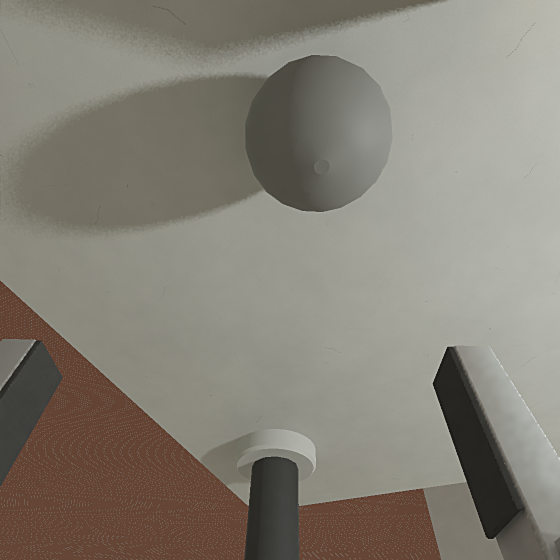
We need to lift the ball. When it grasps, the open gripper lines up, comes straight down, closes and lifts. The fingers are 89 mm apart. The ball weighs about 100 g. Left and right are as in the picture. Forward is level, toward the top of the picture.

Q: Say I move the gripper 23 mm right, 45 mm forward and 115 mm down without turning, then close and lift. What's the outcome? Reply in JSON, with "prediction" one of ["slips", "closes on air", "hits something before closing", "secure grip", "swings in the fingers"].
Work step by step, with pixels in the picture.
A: Open fingertips: (210, 59) and (437, 59)
Their height above the table: 46 mm
Way in: clear.
The fingers overlap it by 8 mm from their tips.
They meet a corner or a slope.
That's too steep for friction to hold.
Answer: {"prediction": "slips"}
